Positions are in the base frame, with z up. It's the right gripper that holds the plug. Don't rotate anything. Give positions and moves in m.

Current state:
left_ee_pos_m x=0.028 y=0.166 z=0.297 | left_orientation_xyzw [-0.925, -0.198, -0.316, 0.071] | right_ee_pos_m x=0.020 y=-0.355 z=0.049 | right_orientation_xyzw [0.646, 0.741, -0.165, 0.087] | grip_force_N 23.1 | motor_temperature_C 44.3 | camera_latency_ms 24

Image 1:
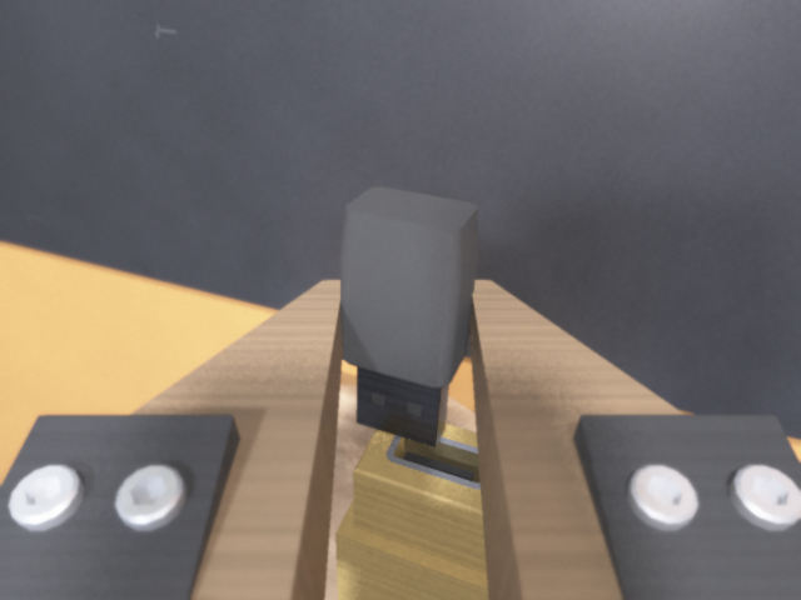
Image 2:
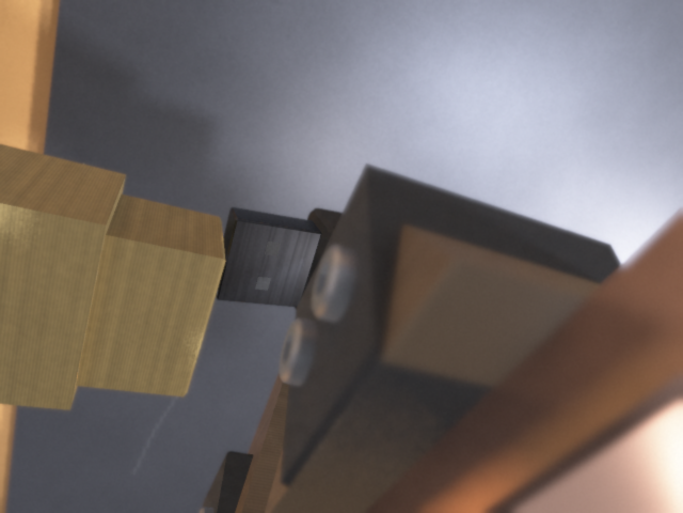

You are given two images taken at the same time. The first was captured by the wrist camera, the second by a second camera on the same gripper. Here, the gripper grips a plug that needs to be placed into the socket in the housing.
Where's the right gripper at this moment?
x=0.020 y=-0.355 z=0.049
